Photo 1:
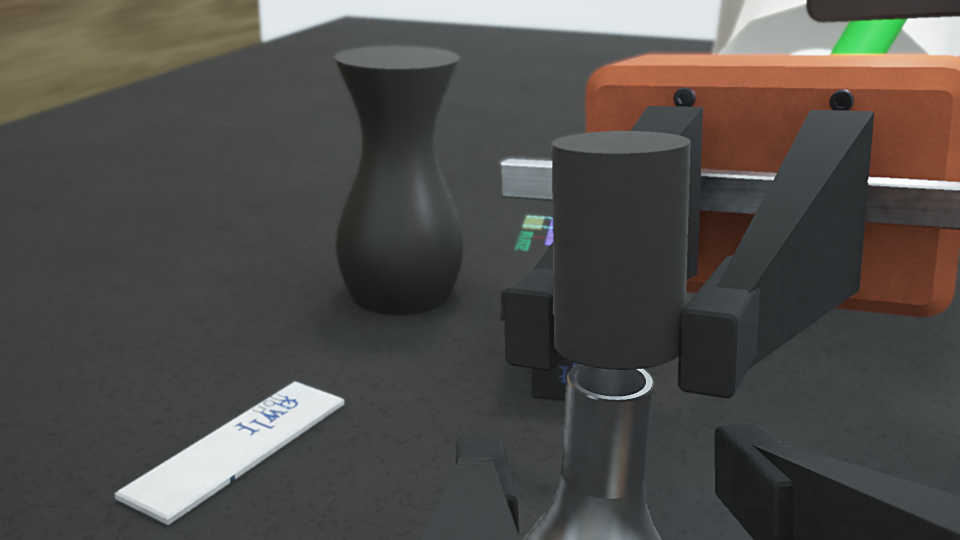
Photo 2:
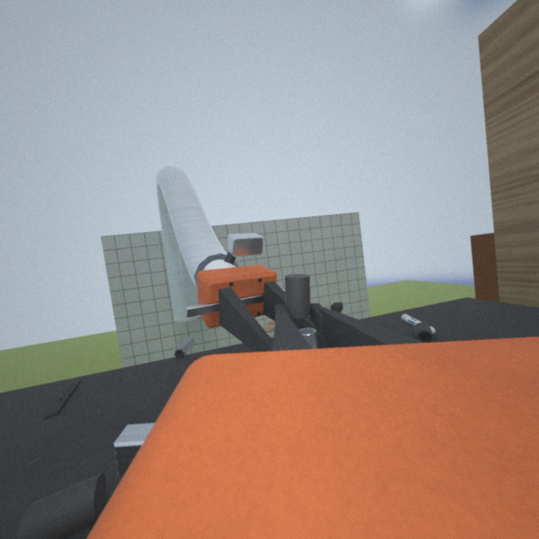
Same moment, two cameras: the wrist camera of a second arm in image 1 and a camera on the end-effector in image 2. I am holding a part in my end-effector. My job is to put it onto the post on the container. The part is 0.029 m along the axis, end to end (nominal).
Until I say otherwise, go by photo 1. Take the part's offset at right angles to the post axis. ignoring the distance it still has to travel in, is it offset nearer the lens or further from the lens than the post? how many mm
nearer the lens, 8.9 mm

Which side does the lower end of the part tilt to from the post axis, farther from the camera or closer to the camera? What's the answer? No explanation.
closer

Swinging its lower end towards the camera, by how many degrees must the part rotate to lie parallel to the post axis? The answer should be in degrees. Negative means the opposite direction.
-6

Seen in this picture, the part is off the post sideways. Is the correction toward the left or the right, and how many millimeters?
Toward the left, 0.8 mm

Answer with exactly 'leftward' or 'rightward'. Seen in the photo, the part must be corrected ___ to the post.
leftward

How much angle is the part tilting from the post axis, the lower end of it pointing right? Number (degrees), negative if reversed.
+4

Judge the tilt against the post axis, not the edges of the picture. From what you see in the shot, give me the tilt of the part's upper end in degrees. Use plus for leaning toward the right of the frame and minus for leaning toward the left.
-4°
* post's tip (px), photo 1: (610, 378)
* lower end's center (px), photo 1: (618, 345)
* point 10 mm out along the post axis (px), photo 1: (615, 319)
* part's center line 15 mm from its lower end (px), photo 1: (619, 241)
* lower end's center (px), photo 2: (297, 314)
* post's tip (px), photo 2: (306, 331)
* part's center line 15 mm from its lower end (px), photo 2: (297, 294)
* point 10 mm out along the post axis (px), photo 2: (304, 317)
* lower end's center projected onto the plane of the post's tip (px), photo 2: (299, 328)
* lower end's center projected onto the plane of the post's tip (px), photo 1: (613, 408)
